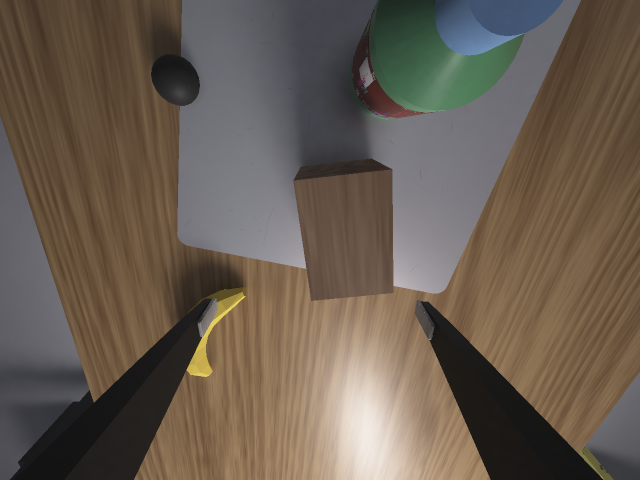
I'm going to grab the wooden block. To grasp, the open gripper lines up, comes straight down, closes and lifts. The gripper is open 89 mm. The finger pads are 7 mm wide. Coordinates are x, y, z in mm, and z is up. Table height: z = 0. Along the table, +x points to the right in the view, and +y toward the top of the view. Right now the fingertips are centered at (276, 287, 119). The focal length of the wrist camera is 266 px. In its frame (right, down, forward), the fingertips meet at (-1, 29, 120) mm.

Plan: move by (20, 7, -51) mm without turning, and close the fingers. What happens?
The fingers miss it, and close on air.
